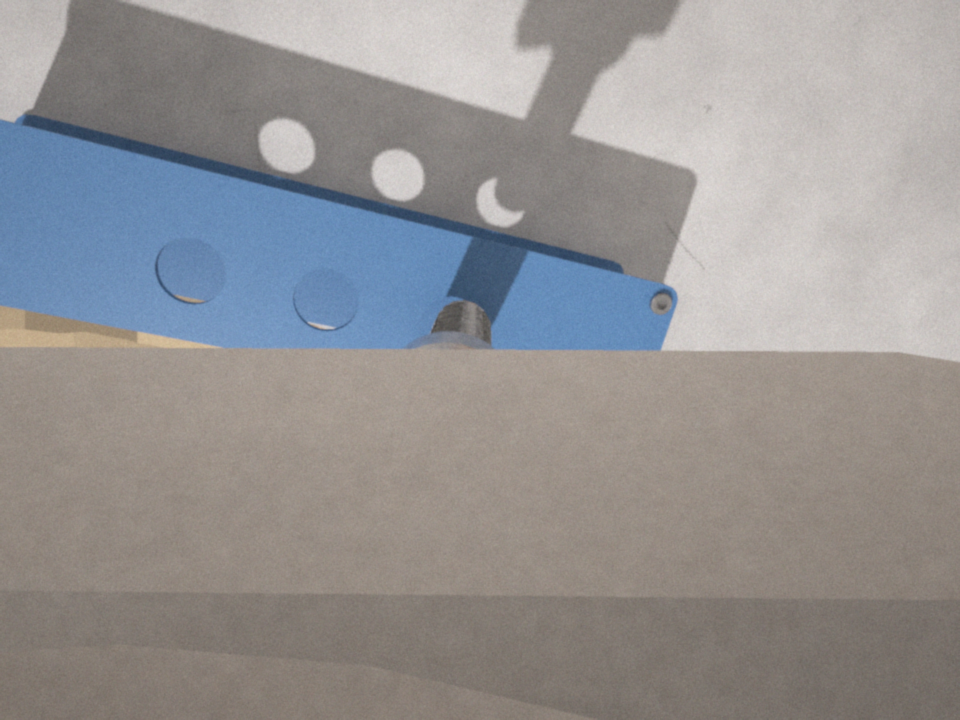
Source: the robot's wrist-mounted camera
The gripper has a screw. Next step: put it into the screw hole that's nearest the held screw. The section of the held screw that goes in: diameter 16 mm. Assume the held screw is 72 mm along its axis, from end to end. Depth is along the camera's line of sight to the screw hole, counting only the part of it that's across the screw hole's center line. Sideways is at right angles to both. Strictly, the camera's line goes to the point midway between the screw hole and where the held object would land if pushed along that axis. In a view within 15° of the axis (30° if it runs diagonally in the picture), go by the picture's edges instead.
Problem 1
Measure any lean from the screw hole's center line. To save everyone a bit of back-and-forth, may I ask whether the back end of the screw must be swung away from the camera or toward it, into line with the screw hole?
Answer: Away

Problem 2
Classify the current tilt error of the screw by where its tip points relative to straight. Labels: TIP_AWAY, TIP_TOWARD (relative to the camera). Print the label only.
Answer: TIP_AWAY

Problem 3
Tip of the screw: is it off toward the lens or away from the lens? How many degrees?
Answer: Away from the lens, 7°

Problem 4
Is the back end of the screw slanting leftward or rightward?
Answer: It slants leftward.

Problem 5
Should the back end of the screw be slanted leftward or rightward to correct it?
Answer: It should be slanted rightward.

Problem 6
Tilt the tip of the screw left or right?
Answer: Left

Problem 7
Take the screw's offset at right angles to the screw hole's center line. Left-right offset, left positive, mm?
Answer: -3.1 mm

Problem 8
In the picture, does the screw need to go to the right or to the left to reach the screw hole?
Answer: It needs to go to the left.
